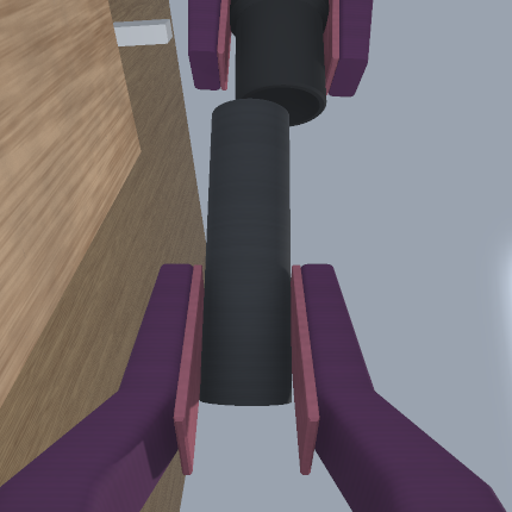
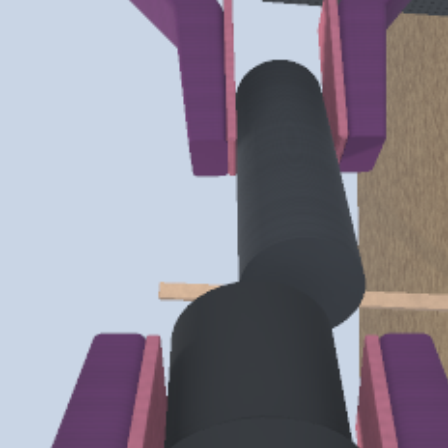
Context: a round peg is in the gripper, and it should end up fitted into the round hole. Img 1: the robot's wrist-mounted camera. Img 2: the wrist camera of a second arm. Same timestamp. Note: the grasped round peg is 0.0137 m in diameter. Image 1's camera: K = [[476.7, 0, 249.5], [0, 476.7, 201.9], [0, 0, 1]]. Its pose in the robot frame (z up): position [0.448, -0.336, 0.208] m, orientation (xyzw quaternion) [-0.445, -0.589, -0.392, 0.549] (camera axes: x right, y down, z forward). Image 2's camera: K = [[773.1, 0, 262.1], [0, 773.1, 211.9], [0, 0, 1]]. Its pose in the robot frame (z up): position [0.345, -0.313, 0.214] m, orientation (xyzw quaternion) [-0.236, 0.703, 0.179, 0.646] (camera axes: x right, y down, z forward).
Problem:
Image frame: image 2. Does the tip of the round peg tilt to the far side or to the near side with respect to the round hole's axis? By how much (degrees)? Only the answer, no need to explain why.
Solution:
near side, 1°
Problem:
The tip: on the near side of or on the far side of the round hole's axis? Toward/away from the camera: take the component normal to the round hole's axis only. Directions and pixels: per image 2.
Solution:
near side
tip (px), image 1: (250, 117)
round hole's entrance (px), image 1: (280, 107)
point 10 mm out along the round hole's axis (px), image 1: (281, 157)
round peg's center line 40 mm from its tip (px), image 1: (246, 355)
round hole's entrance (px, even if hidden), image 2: (252, 340)
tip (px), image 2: (302, 288)
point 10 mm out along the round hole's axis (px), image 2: (248, 280)
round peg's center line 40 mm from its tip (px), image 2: (281, 119)
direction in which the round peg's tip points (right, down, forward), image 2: [0.04, 0.56, -0.83]
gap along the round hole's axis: 4 mm
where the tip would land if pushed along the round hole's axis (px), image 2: (305, 313)
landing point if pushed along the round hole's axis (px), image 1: (250, 98)
